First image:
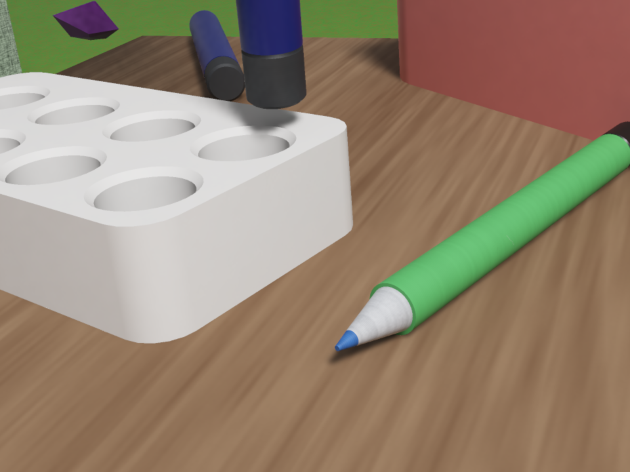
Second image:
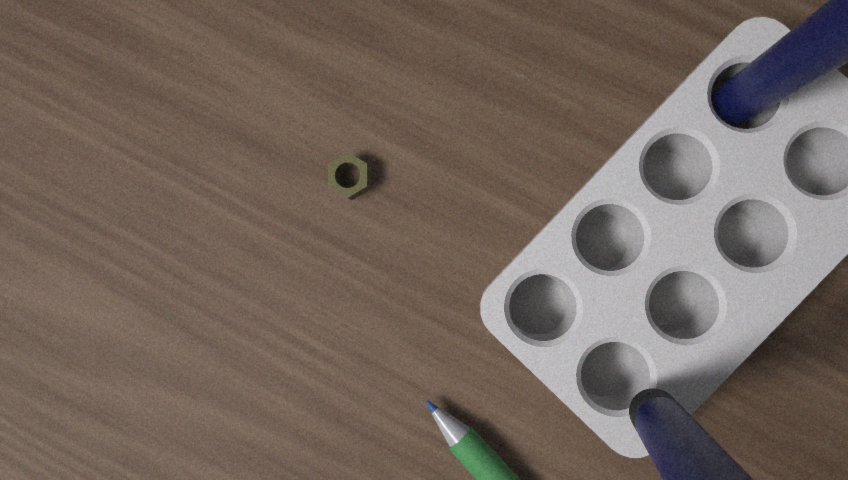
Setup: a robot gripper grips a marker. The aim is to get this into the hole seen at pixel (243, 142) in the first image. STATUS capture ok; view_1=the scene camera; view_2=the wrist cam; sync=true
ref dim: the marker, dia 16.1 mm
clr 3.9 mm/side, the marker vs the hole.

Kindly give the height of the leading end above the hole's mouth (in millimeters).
8 mm
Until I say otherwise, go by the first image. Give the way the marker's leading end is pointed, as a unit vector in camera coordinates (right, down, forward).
[0.06, 0.86, 0.51]
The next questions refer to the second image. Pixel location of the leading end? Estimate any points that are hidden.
(653, 412)
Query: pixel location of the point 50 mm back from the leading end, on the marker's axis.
(687, 457)
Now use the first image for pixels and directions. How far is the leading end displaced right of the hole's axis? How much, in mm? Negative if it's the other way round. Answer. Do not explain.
10
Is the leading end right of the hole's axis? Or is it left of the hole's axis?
right
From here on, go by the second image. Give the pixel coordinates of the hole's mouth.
(616, 376)
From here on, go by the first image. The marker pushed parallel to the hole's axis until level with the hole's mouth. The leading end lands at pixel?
(279, 126)
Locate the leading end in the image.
(276, 98)
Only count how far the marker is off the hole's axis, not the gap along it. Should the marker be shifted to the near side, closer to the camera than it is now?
Yes
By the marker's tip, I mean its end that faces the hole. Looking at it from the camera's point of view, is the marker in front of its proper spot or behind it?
behind
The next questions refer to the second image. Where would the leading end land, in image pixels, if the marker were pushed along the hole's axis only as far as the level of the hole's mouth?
(647, 407)
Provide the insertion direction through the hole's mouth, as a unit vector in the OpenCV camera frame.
[0.09, 0.05, 0.99]
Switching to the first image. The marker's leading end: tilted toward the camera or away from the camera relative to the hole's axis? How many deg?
away, 6°
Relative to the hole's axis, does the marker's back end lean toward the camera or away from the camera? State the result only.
toward
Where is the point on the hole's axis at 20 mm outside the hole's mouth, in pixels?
(234, 66)
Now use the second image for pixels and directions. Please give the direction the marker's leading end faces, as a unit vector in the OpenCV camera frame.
[0.19, 0.05, 0.98]
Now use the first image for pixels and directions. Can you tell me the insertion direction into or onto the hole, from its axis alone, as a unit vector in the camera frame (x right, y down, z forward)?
[0.08, 0.90, 0.42]
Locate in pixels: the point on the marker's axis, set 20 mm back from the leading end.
(270, 25)
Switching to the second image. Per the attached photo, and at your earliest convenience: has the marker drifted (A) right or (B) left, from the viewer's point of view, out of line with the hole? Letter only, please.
A
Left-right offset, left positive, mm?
-10 mm
